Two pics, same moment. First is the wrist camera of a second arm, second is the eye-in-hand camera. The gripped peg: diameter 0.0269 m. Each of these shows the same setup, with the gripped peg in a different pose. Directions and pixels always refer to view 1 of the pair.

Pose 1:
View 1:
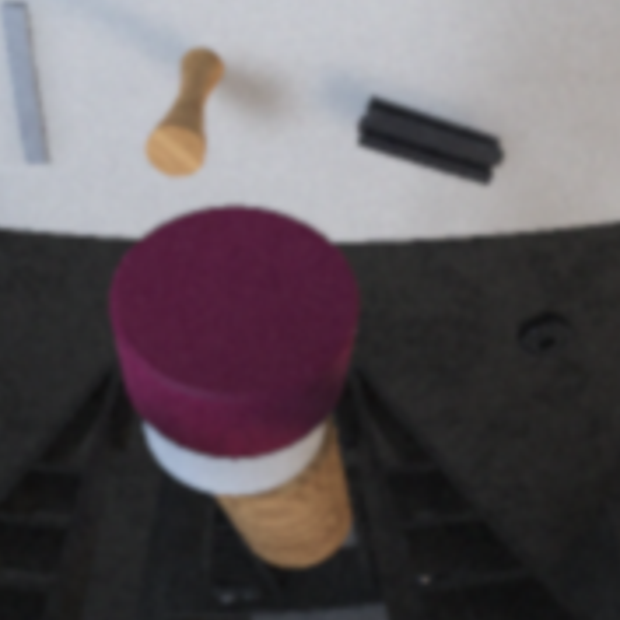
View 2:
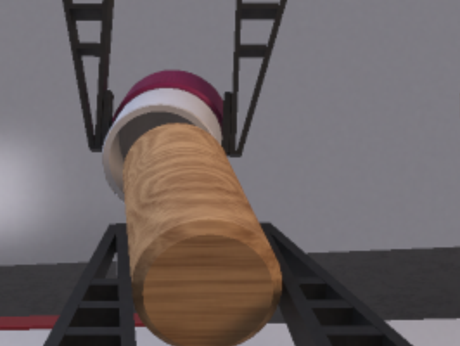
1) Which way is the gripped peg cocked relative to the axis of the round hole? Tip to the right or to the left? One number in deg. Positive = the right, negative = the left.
-10
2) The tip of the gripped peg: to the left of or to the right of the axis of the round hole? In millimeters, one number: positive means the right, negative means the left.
4.5
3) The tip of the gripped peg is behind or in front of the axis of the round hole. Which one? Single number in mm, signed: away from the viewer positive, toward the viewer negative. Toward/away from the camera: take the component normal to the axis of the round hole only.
0.4
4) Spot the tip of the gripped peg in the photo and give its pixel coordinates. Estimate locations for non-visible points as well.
(259, 430)
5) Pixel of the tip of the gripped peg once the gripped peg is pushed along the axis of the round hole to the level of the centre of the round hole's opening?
(260, 415)

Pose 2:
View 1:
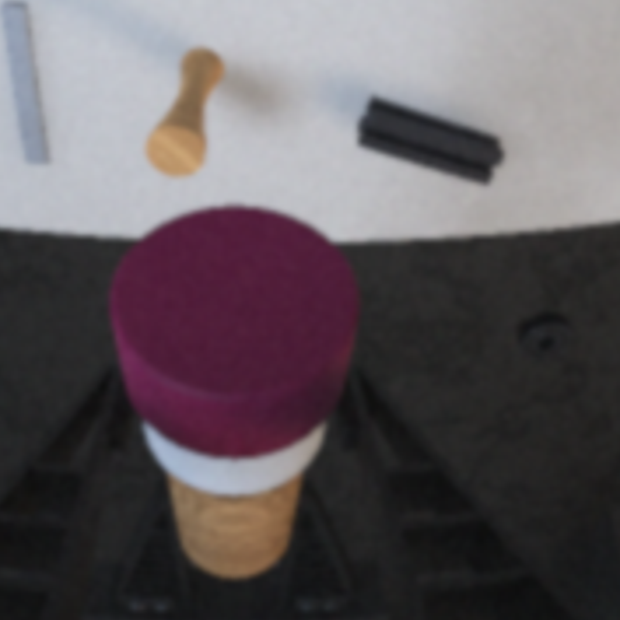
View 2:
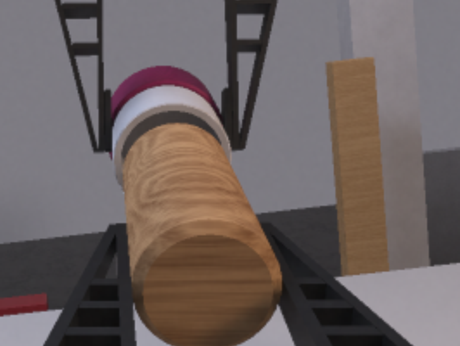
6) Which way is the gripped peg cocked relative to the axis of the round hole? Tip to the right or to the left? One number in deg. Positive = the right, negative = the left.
0
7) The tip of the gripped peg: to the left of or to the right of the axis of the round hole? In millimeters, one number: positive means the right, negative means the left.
0.0
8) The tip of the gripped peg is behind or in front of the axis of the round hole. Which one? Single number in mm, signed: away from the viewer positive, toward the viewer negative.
0.0
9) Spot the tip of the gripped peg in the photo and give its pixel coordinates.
(234, 435)
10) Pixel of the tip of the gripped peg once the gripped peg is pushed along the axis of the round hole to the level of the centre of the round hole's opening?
(234, 416)
